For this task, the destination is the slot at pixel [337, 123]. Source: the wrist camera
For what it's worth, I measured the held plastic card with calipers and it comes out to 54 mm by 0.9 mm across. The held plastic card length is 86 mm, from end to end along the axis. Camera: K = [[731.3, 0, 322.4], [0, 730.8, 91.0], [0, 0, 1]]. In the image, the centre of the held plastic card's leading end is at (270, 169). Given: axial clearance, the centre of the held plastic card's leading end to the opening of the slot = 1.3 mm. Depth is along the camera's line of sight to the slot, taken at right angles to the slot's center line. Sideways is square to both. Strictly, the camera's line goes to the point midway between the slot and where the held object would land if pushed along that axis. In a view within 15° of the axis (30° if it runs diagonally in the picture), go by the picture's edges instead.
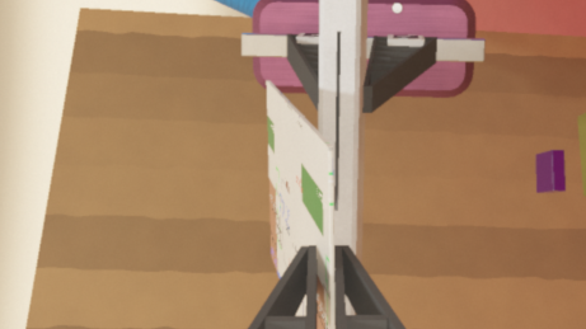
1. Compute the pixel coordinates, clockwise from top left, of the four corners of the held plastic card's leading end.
(266, 85), (269, 85), (274, 251), (271, 251)

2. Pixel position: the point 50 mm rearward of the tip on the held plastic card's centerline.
(299, 225)

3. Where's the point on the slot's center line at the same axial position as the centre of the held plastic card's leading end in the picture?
(337, 124)

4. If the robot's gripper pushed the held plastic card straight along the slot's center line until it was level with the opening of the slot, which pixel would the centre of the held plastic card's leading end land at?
(271, 168)

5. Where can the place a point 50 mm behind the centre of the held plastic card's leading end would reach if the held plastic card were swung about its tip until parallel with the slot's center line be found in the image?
(234, 235)

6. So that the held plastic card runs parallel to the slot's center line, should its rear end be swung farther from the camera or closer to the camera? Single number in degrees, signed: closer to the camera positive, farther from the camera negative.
-9.4

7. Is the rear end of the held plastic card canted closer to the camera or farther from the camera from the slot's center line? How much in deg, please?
closer, 9.4°

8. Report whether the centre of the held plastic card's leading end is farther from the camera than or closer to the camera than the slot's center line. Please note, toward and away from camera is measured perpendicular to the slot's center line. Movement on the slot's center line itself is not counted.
farther

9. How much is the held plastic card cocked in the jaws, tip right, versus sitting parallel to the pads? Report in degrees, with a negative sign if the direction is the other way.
-11.6

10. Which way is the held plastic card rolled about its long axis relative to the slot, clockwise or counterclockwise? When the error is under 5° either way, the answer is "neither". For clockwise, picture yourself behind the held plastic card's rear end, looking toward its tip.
neither
